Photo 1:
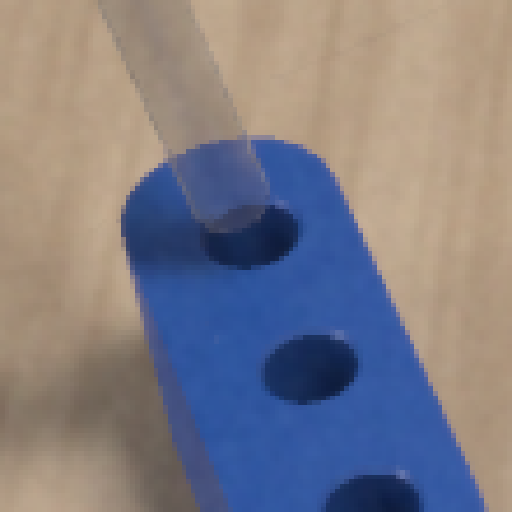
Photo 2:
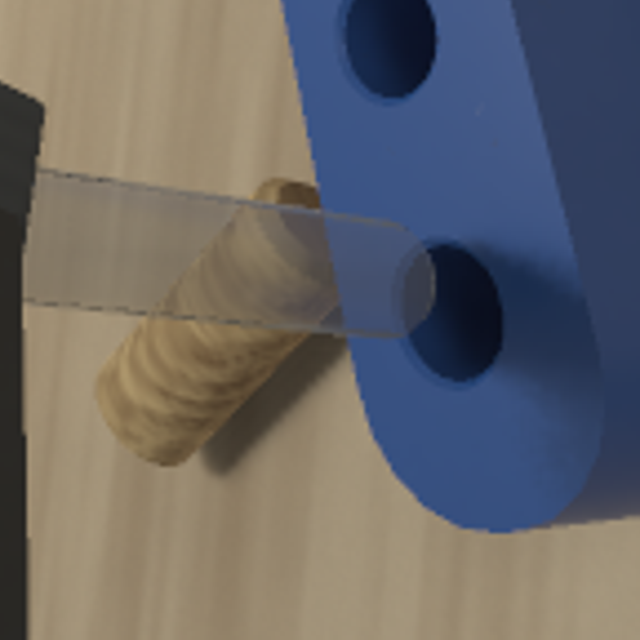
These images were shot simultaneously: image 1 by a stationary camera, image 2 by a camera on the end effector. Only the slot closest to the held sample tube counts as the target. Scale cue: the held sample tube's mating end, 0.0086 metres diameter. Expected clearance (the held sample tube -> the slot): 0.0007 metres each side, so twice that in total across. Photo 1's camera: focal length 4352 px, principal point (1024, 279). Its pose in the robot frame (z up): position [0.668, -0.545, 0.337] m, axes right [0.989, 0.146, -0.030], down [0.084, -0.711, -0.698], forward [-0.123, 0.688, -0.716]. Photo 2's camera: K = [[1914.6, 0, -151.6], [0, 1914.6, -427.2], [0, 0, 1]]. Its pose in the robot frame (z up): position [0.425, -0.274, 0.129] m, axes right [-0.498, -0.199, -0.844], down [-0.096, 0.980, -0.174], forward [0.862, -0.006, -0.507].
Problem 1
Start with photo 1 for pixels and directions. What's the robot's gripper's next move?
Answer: Swing the held sample tube's back end 7.5° right and 4.6° away from the camera, pivoting on its tip. Move the held sample tube 1.3 mm right and 2.5 mm away from the camera. Then slide it straight in.
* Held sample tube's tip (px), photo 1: (233, 204)
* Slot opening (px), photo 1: (251, 232)
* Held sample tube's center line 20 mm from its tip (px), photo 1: (179, 84)
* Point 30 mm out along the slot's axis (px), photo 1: (206, 29)
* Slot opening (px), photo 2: (445, 312)
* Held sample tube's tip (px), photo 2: (391, 280)
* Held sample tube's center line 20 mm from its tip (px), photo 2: (221, 258)
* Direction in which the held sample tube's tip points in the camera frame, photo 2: [0.77, 0.29, 0.58]
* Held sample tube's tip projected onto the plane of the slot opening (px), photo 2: (454, 278)
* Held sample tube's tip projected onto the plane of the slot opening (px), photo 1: (243, 250)
